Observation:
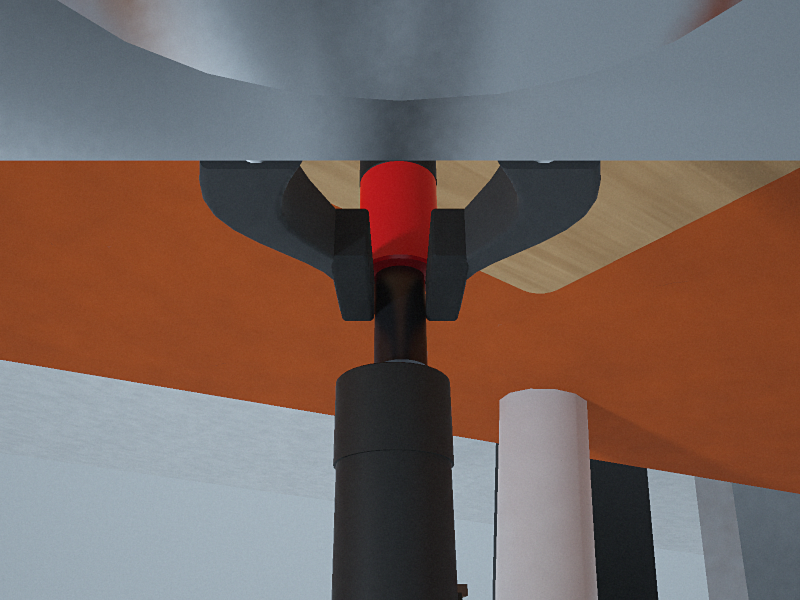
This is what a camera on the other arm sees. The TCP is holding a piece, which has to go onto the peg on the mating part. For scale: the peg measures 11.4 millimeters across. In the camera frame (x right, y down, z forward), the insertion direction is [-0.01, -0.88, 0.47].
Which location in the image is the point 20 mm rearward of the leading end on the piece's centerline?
(393, 483)
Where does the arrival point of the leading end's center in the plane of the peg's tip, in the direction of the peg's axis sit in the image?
(392, 362)
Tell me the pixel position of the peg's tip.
(400, 370)
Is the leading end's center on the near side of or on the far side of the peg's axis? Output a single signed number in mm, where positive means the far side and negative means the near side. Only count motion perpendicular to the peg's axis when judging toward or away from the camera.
-4
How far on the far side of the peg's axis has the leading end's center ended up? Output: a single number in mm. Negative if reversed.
-4
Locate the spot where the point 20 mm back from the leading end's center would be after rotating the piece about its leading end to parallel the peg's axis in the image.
(393, 483)
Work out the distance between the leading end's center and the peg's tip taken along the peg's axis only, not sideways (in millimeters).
5
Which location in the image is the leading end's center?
(392, 383)
